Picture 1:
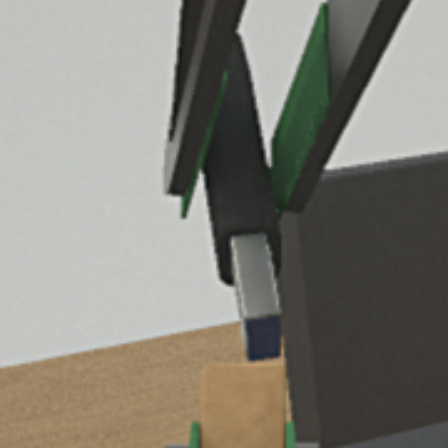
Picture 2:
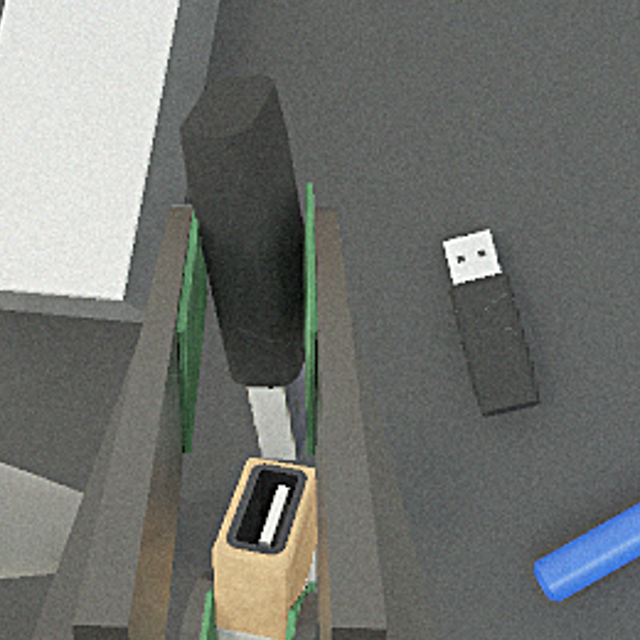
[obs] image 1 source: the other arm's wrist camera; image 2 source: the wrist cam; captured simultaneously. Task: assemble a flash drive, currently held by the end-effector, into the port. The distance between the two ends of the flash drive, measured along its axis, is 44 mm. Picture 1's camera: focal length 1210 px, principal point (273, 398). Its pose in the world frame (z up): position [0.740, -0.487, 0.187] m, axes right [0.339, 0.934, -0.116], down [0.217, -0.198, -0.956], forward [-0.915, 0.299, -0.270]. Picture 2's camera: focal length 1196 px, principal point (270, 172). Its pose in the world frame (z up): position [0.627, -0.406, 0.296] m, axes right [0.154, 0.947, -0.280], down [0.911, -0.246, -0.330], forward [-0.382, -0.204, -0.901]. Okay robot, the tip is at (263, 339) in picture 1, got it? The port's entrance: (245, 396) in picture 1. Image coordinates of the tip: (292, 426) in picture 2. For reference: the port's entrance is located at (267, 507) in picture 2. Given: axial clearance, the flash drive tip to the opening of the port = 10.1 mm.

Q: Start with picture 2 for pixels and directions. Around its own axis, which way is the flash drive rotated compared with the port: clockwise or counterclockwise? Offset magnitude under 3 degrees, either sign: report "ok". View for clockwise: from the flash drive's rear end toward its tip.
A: ok
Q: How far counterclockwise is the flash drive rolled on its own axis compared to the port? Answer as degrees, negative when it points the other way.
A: -1
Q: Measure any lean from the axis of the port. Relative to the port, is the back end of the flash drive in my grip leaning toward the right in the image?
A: No
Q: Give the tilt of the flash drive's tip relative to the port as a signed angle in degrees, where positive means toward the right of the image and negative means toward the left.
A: +9°
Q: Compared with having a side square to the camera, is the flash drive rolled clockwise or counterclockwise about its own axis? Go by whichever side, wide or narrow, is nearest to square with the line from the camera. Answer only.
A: Clockwise
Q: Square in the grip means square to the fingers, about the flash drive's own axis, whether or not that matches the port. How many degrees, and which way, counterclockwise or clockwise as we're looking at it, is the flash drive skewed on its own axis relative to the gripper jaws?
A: 14 degrees clockwise
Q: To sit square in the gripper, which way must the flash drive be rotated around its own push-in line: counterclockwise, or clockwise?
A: It must be rotated counterclockwise, by 14 degrees.
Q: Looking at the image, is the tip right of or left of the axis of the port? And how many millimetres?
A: 3.0 mm right
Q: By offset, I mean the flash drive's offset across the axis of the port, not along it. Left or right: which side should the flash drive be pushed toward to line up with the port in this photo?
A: left
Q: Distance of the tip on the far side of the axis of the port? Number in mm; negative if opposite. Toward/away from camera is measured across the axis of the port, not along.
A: 3.4
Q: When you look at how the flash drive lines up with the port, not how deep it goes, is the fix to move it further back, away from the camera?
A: No
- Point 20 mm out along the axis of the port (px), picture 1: (246, 255)
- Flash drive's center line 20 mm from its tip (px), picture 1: (240, 206)
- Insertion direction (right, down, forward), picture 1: [0.00, 0.89, -0.46]
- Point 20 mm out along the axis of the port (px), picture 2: (267, 379)
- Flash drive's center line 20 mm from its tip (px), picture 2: (265, 293)
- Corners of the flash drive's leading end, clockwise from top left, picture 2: (286, 393), (320, 395), (298, 462), (261, 459)
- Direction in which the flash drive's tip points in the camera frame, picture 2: [0.16, 0.86, 0.48]
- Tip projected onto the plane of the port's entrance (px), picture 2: (291, 487)
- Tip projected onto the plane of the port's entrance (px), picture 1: (262, 411)
